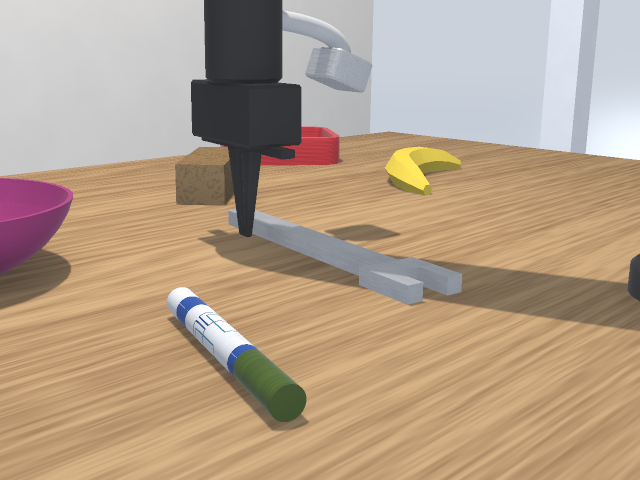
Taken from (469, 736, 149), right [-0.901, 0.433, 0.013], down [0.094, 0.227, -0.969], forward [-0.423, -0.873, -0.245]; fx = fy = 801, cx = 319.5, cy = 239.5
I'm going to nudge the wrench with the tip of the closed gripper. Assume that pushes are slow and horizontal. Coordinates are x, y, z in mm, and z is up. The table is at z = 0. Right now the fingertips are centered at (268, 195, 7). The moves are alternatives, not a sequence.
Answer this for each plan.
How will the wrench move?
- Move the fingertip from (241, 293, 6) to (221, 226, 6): It slides along with almost no turn.
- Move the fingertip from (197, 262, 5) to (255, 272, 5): It slides, and turns clockwise by about 20° (seen from above).
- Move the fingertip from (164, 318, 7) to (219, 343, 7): It slides, and turns clockwise by about 15° (seen from above).
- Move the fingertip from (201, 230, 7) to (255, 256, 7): It slides, and turns counterclockwise by about 15° (seen from above).
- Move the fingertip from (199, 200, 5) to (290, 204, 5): It slides, and turns counterclockwise by about 30° (seen from above).
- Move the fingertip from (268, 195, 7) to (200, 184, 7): It slides, and turns clockwise by about 20° (seen from above).
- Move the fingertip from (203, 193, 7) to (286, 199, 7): It slides, and turns counterclockwise by about 25° (seen from above).
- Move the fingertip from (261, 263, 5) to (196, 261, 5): It slides, and turns counterclockwise by about 15° (seen from above).
